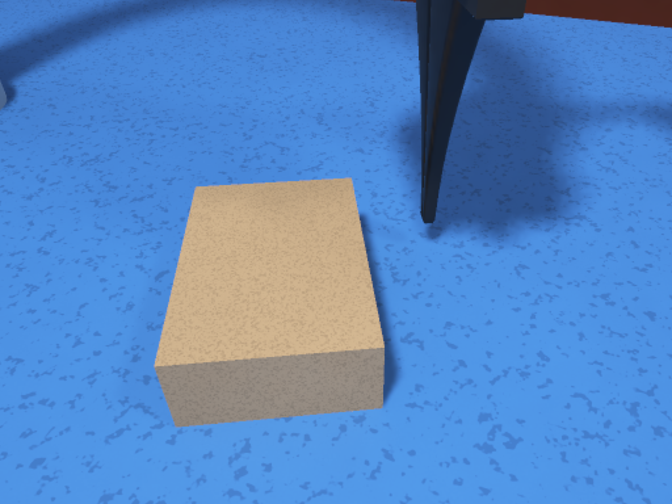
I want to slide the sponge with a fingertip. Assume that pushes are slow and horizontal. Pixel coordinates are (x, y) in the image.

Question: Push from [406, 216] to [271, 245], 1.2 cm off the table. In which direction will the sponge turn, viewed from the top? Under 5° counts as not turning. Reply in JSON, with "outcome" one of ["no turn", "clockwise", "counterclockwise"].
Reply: {"outcome": "counterclockwise"}
